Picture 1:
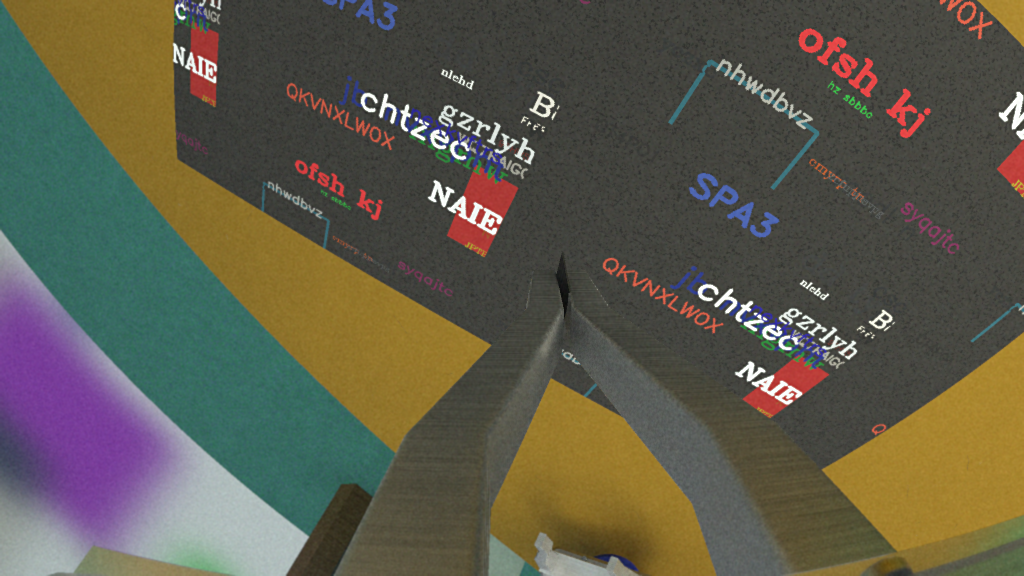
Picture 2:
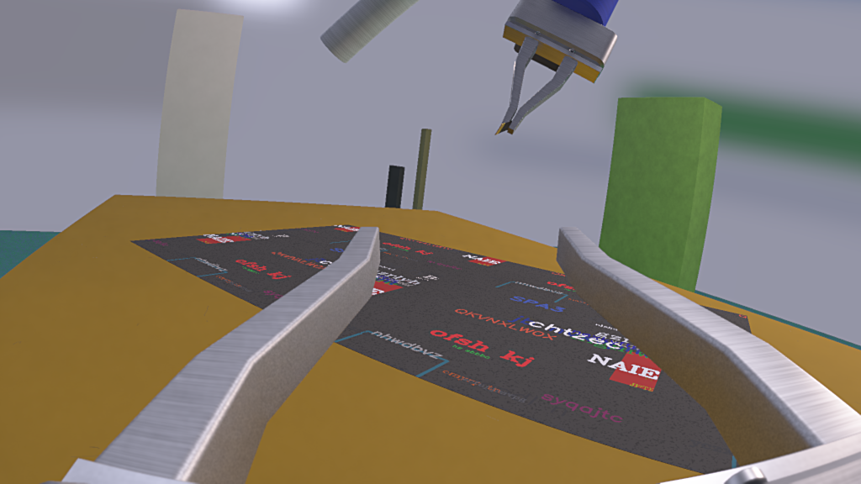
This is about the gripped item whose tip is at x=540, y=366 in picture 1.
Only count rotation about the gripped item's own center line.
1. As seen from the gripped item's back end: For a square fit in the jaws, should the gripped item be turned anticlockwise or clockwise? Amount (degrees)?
6.2° clockwise

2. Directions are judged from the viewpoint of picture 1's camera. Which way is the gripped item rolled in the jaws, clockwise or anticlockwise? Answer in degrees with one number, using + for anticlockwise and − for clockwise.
6.2

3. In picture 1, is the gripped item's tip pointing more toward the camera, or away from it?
Away
